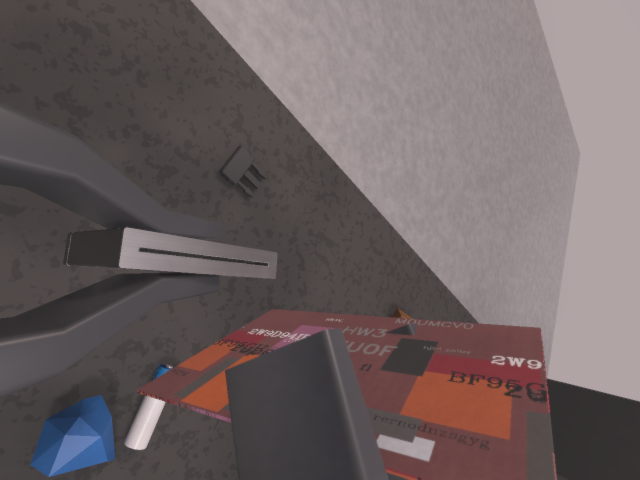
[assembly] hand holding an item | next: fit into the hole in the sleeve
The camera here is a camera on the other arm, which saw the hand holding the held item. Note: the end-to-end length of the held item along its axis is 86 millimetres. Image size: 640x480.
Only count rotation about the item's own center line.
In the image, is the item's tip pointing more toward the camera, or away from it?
Away
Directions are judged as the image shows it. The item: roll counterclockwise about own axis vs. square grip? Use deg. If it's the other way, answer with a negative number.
22
